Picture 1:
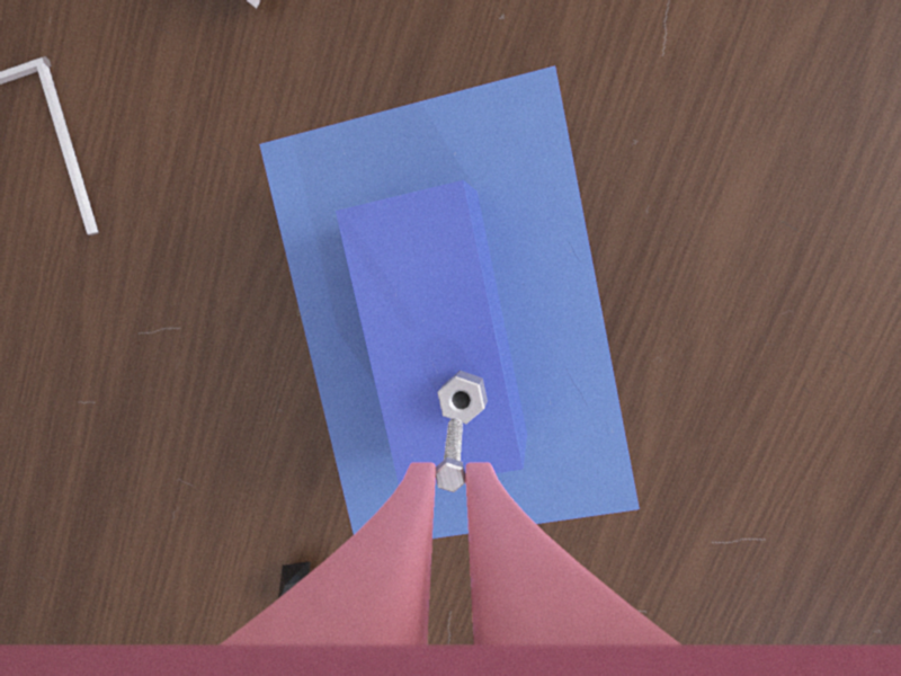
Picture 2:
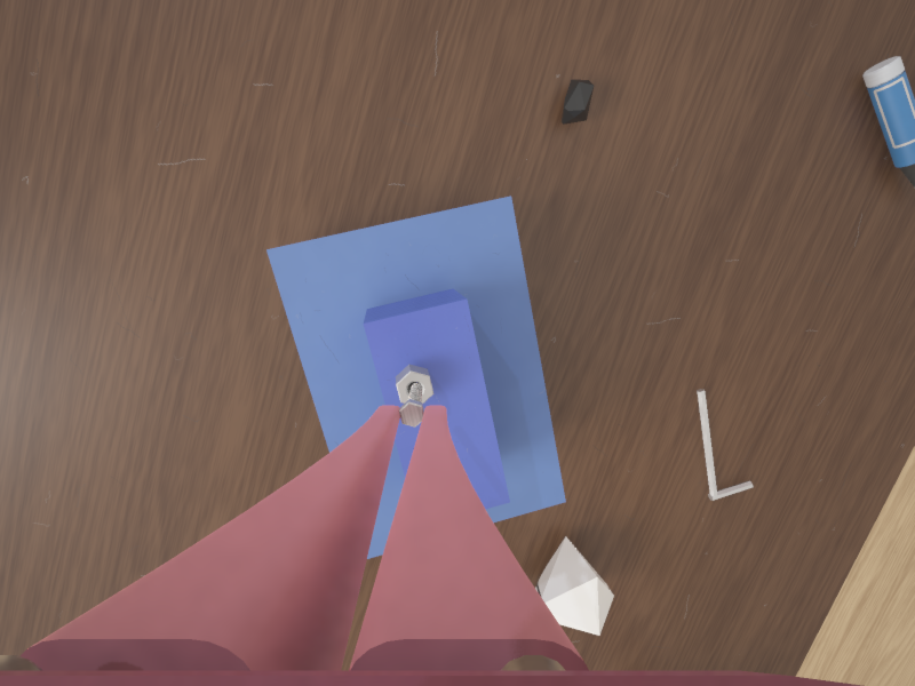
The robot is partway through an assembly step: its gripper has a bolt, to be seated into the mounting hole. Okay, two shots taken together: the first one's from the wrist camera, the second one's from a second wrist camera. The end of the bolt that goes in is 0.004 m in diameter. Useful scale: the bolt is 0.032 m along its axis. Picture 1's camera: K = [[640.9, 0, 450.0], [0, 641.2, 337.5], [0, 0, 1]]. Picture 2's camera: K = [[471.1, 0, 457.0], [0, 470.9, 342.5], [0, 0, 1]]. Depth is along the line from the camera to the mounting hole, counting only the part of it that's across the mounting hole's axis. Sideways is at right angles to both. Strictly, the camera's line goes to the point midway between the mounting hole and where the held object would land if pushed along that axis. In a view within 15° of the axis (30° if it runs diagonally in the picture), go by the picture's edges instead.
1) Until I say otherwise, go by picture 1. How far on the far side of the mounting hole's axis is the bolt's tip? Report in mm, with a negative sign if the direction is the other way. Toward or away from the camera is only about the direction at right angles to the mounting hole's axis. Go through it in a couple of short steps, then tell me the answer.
Picture 1: tip at (455, 424), mounting hole at (460, 400)
Picture 2: tip at (416, 388), mounting hole at (415, 389)
Let g be the gap along the axis, d the offset away from picture 1's camera, and s the offset to the right in picture 1
s ≈ 1.8 mm
In picture 1 it looks 6.2 mm out along the axis: 0.27 g + 0.96 d - 0.02 s = 6.2
In picture 2 it looks -0.3 mm out along the axis: 0.32 g - 0.76 d - 0.57 s = -0.3
Solving: g = 10.6 mm, d = 3.5 mm
So: 3.5
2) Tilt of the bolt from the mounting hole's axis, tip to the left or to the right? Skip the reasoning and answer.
Left
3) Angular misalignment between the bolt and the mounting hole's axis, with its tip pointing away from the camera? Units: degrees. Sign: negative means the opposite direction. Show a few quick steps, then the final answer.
If it were straight, the bolt would be seen about 18° from end-on
It's seen about 21° from end-on
Its rear end leans 21 - 18 = 3° further from the camera, so its tip points nearer to the camera
So: -3
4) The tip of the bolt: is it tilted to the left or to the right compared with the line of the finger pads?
Right
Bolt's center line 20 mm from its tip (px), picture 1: (452, 455)
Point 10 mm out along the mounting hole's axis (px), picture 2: (417, 398)
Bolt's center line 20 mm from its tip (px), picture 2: (414, 403)
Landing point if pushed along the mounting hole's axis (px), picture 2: (414, 378)
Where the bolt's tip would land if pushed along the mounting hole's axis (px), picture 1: (460, 414)
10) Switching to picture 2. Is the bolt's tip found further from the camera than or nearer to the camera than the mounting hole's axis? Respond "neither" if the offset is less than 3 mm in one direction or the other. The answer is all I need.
Nearer
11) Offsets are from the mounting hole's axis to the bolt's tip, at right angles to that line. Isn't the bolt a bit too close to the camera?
Yes
